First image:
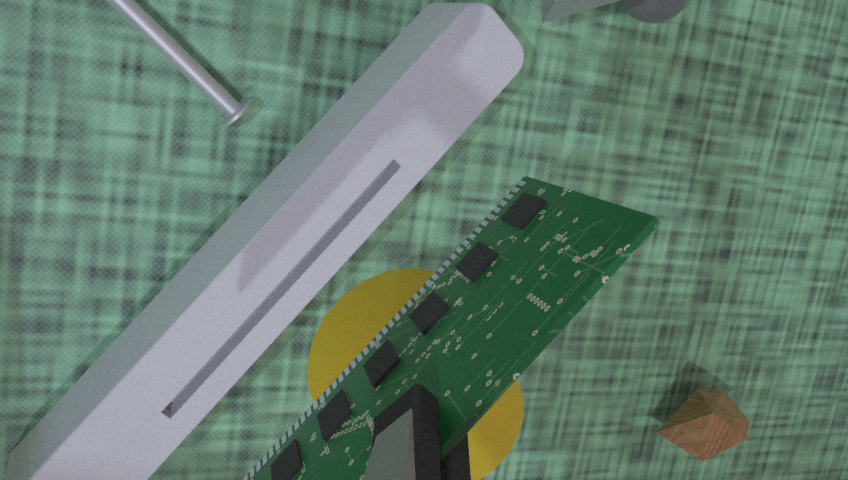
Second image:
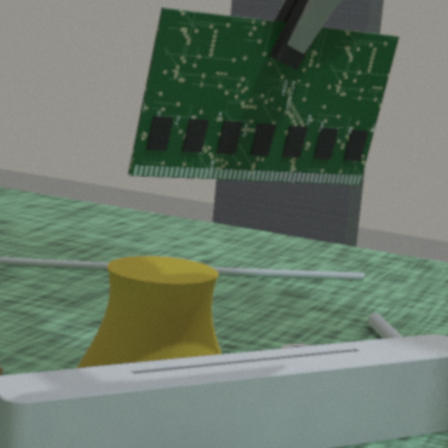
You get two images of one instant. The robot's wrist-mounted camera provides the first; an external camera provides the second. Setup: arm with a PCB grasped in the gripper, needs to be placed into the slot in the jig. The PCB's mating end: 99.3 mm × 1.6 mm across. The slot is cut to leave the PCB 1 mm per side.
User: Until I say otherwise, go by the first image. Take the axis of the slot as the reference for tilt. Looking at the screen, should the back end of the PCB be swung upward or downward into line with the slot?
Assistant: downward
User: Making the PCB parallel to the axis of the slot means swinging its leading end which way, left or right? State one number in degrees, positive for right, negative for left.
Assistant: -9
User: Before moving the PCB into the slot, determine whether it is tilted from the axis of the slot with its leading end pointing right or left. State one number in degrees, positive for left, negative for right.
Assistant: -9
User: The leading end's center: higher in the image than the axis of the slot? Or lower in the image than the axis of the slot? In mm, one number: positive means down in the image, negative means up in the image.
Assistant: -9.7
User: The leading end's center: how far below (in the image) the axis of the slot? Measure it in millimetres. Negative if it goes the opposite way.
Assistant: -9.7
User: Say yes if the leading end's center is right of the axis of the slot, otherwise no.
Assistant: yes
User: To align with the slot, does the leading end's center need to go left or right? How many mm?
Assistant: left, 4.9 mm
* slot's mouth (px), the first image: (283, 287)
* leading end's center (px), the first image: (374, 342)
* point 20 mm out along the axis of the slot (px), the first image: (299, 309)
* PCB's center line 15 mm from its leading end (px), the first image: (386, 364)
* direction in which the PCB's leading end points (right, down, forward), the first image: [-0.23, -0.18, 0.96]
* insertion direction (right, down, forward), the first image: [-0.38, -0.25, 0.89]
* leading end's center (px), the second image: (250, 180)
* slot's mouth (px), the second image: (251, 360)
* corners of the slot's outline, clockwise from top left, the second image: (132, 370), (353, 348), (358, 351), (136, 373)
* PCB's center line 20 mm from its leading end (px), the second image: (262, 127)
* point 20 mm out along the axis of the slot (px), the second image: (256, 309)
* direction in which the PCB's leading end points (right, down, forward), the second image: [-0.21, 0.92, 0.32]
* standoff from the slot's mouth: 70.2 mm
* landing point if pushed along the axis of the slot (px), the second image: (233, 365)
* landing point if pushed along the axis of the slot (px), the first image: (298, 254)
